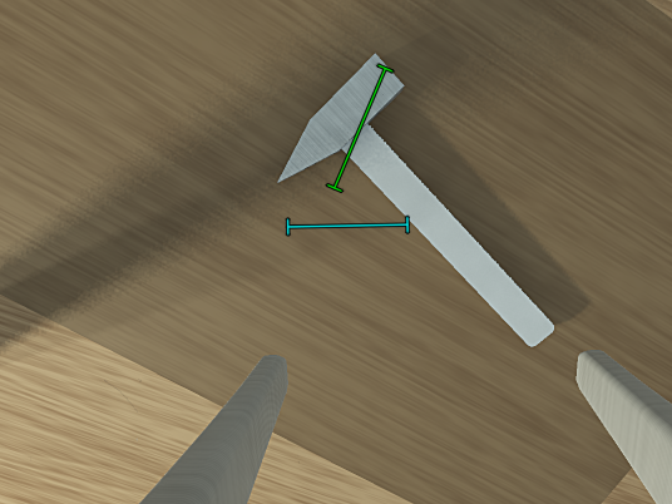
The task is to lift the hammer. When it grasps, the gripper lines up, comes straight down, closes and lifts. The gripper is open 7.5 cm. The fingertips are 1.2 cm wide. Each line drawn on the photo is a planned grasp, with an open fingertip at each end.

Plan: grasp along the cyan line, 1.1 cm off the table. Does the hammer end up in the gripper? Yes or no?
No
